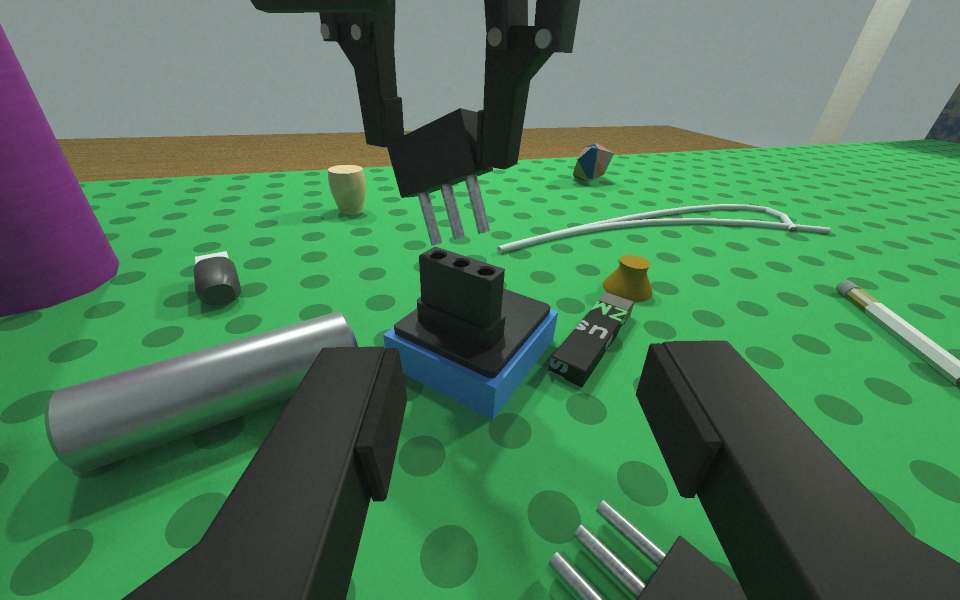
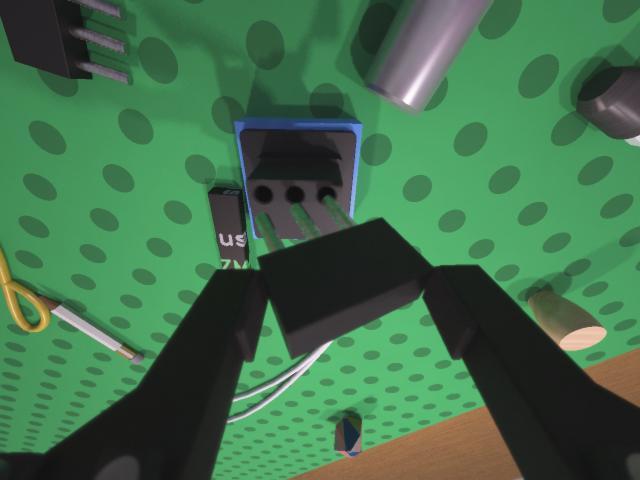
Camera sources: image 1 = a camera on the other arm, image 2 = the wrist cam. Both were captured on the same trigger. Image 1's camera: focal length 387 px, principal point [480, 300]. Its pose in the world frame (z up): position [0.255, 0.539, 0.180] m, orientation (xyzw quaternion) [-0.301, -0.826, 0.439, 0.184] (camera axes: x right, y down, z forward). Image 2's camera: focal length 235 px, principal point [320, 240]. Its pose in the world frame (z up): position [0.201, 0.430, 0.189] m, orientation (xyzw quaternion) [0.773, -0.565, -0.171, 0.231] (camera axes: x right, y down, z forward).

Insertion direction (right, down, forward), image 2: [0.00, -0.55, 0.83]
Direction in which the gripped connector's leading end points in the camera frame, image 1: [0.24, 0.96, 0.17]
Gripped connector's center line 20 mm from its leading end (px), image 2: [321, 247]
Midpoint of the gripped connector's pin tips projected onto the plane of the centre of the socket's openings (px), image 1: [459, 260]
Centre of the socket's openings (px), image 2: [294, 195]
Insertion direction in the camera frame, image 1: [-0.04, 0.84, 0.55]
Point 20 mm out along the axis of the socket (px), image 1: [461, 216]
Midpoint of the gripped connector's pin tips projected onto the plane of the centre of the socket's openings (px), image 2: [298, 197]
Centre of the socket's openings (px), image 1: [460, 262]
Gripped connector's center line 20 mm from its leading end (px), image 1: [446, 188]
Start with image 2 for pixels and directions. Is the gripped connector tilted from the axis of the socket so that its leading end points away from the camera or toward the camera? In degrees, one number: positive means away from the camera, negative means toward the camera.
-4
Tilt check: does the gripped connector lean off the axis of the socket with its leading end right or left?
Left
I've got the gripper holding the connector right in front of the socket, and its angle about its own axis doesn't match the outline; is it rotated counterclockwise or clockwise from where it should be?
It's rotated 2° counterclockwise from where it should be.
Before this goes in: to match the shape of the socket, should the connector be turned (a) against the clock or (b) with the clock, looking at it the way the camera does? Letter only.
b
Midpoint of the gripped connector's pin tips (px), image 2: [296, 209]
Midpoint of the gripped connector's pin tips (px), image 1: [459, 238]
